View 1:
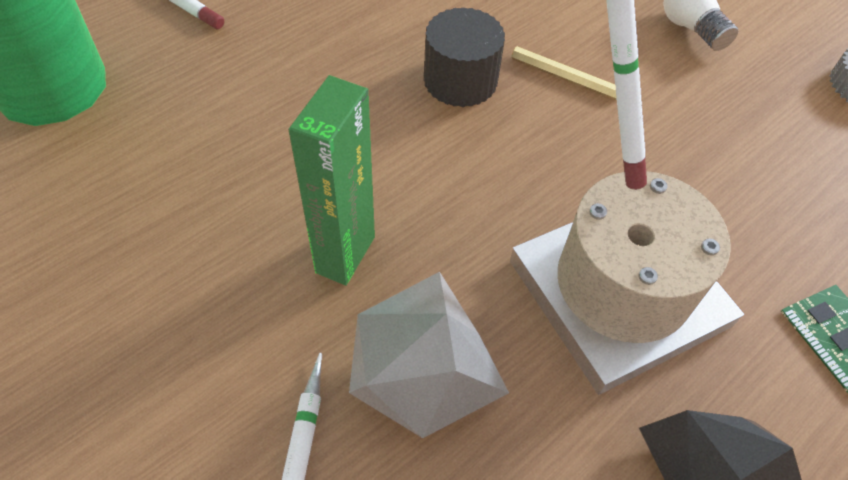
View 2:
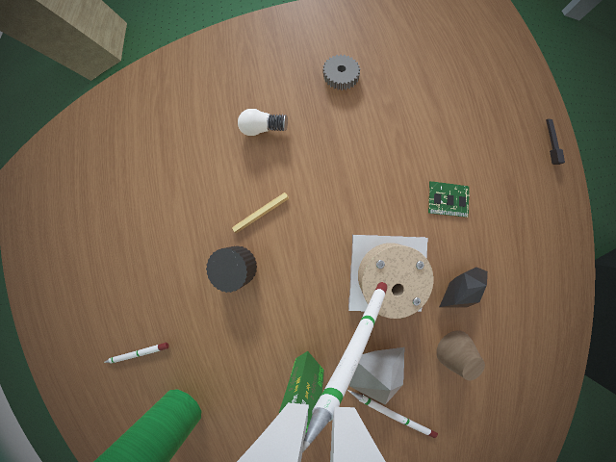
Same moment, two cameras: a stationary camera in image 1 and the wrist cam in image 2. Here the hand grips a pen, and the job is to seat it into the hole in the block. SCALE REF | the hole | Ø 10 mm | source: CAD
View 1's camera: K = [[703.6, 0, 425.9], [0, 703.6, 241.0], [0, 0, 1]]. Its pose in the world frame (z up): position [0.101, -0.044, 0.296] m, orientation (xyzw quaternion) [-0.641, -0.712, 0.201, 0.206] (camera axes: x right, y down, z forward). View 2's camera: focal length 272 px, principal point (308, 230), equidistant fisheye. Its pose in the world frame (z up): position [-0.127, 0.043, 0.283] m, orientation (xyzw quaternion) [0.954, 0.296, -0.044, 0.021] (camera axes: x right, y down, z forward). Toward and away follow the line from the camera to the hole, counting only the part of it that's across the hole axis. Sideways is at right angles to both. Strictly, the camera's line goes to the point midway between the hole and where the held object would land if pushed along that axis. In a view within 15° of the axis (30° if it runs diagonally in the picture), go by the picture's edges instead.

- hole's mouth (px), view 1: (640, 234)
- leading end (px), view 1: (636, 184)
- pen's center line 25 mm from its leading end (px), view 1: (631, 133)
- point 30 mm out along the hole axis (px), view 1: (665, 186)
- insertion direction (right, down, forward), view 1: [-0.04, 0.55, 0.83]
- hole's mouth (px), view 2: (397, 290)
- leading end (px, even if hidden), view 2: (382, 286)
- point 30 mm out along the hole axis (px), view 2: (407, 299)
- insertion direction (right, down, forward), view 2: [0.10, -0.01, 1.00]
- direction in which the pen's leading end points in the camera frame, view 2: [0.40, -0.19, 0.90]
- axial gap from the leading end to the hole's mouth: 1.11 cm
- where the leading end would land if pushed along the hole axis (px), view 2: (379, 283)
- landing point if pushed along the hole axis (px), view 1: (628, 201)
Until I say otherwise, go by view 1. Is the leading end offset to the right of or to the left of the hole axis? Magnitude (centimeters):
left, 0.97 cm
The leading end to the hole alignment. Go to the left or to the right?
right
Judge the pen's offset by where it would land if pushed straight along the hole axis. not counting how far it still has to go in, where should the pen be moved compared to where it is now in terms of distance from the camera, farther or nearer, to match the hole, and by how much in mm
nearer, 12.5 mm
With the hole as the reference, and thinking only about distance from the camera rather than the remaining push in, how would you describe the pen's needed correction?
Closer to the camera
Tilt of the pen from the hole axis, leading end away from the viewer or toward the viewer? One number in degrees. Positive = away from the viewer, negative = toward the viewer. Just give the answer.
-1
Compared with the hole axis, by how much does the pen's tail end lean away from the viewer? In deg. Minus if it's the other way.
1
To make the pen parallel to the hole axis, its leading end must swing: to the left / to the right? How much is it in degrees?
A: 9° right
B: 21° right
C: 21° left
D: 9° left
C
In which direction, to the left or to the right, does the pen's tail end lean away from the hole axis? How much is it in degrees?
left, 21°
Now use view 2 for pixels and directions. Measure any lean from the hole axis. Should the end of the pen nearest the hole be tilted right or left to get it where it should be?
left
